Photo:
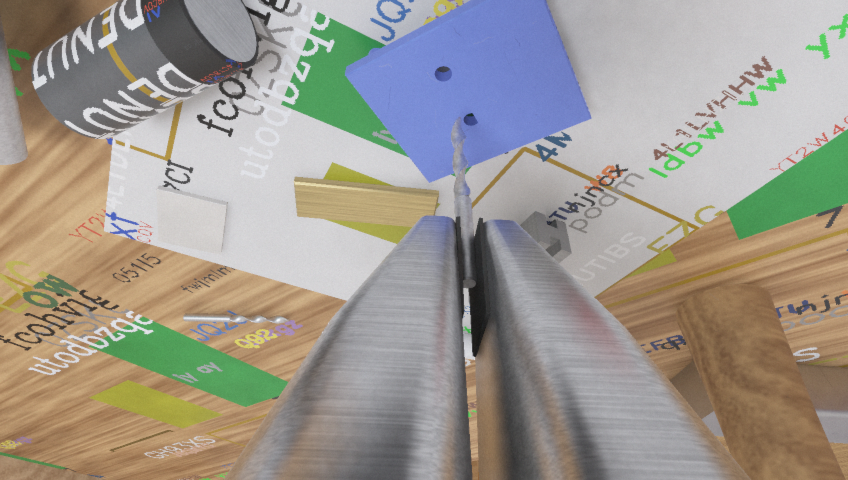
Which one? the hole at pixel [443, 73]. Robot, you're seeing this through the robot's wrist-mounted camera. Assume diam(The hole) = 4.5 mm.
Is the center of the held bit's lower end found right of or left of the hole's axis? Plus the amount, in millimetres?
Right, 3.3 mm
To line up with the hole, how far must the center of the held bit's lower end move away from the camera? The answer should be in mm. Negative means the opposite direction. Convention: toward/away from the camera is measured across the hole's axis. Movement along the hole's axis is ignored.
-8.0
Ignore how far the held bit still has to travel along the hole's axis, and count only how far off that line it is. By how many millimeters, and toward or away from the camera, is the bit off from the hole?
8.0 mm away from the camera.
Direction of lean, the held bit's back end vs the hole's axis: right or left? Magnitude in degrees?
Right, 1°
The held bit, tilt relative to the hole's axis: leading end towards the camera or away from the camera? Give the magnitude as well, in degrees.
Away, 1°
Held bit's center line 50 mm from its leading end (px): [467, 279]
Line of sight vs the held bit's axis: 37°
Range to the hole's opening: 14.2 cm
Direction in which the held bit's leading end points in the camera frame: [0.00, -0.77, 0.64]
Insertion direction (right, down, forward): [0.01, -0.78, 0.63]
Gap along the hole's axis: 9.9 mm
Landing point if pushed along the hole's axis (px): [456, 99]
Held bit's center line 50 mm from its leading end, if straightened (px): [464, 282]
